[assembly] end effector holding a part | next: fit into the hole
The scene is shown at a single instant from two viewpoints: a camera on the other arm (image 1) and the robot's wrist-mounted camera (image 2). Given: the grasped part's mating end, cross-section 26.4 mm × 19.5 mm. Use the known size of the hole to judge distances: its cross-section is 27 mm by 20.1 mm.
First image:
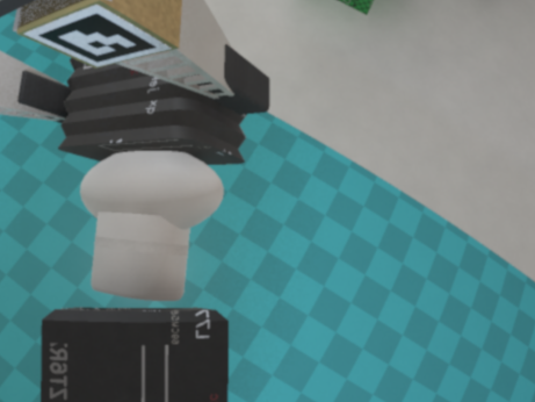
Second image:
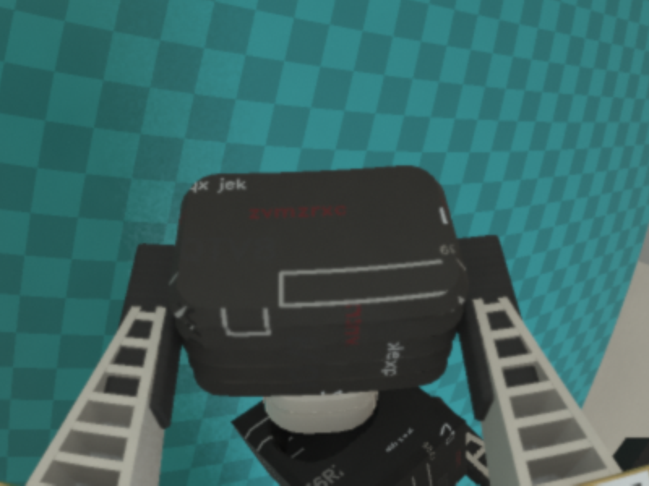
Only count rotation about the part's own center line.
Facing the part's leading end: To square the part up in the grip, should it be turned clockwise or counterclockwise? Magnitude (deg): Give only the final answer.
counterclockwise, 1.8 deg
